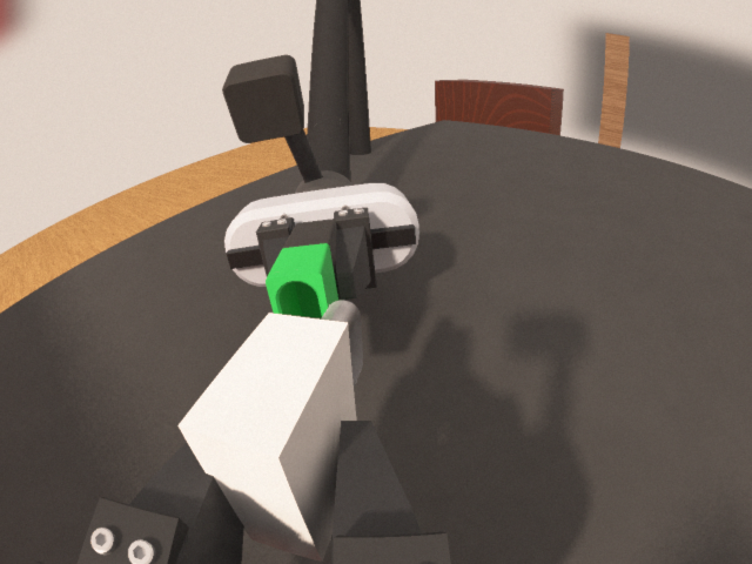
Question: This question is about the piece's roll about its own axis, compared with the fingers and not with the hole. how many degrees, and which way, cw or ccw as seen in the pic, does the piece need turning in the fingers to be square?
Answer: 2° cw

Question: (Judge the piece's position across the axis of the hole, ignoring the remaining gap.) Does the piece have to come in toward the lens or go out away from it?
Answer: out

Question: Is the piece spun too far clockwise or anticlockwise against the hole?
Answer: clockwise

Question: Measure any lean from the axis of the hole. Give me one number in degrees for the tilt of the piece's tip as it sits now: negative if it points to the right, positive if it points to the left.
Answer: -13°

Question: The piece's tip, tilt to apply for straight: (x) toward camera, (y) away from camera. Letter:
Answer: y

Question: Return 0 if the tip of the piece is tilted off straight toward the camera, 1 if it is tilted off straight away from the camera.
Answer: 0

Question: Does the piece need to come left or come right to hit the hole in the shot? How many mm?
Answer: Left, 16 mm
